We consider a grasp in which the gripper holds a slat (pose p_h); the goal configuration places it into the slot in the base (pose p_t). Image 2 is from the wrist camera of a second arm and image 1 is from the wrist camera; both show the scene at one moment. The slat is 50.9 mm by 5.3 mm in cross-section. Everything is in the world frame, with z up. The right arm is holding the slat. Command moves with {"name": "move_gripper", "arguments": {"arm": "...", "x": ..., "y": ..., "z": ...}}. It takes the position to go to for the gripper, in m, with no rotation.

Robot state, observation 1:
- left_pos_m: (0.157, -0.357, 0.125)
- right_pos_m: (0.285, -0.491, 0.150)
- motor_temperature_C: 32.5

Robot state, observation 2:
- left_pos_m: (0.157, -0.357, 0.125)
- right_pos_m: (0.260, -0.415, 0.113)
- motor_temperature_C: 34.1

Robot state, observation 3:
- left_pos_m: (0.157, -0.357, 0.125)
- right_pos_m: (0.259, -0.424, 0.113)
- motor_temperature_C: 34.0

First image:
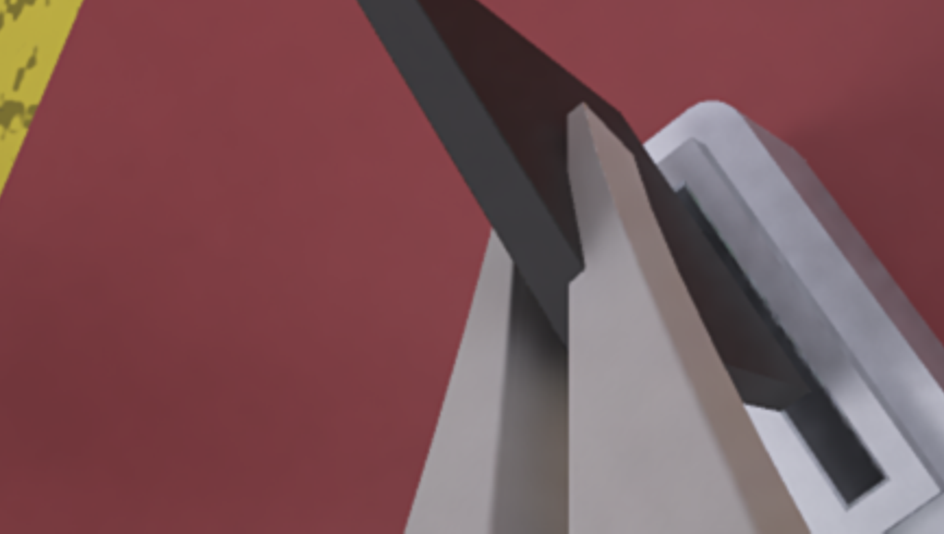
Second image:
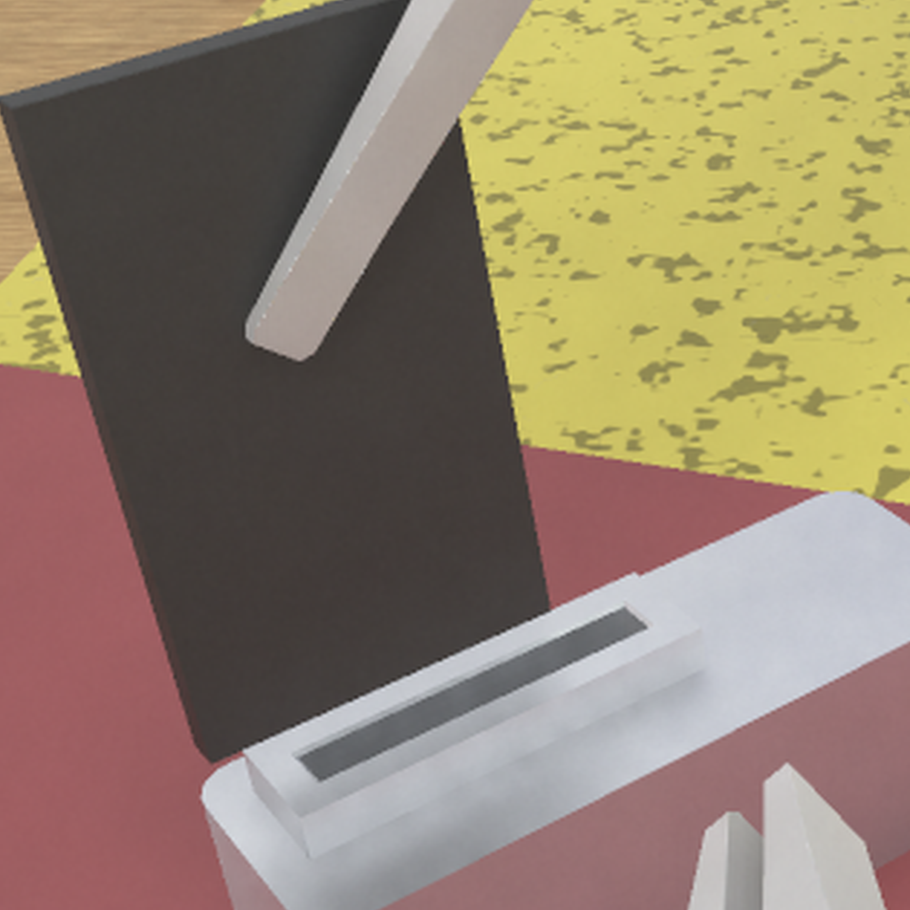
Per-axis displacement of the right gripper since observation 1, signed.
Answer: (-0.026, 0.067, -0.037)

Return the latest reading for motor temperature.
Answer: 34.0 C

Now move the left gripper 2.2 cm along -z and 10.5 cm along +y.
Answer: {"name": "move_gripper", "arguments": {"arm": "left", "x": 0.157, "y": -0.252, "z": 0.103}}
